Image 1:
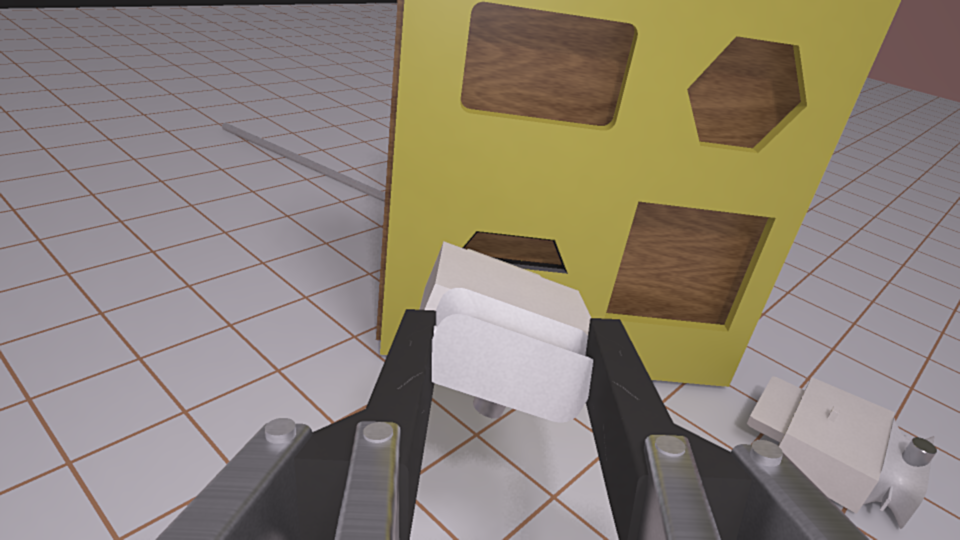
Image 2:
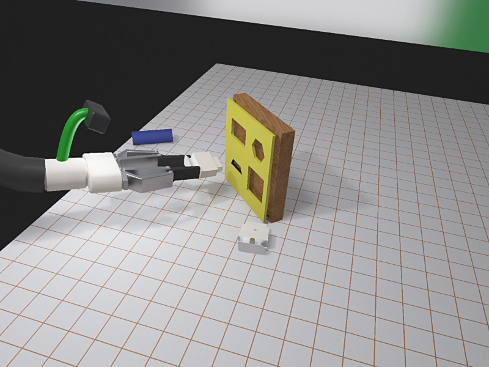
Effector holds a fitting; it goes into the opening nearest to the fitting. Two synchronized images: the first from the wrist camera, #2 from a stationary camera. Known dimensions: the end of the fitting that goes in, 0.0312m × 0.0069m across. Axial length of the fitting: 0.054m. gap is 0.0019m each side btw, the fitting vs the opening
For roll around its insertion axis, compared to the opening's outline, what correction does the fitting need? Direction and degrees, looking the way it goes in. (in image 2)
Counterclockwise 14.4°
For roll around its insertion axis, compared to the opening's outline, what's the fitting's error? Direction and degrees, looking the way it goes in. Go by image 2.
Clockwise 14.4°
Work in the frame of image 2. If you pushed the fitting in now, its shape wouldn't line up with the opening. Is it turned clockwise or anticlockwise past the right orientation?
It's turned clockwise past it.
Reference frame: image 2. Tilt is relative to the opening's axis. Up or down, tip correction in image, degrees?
Up 6.5°
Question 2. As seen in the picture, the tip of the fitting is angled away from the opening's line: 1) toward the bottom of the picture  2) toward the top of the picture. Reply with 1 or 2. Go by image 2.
1
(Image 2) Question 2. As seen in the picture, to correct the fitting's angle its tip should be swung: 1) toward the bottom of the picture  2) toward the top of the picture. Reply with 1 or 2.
2
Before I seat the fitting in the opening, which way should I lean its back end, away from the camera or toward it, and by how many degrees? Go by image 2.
Away from the camera, by 3.4 degrees.
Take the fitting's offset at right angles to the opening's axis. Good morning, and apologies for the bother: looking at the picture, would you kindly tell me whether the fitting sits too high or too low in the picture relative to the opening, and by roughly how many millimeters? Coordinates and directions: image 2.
Too high, by 10.9 mm
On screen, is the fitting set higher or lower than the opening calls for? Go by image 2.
higher
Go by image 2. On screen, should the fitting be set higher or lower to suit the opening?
lower
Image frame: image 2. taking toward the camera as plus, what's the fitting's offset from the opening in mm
-1.0 mm
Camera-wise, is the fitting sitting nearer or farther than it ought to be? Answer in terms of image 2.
farther
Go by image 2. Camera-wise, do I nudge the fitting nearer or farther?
nearer
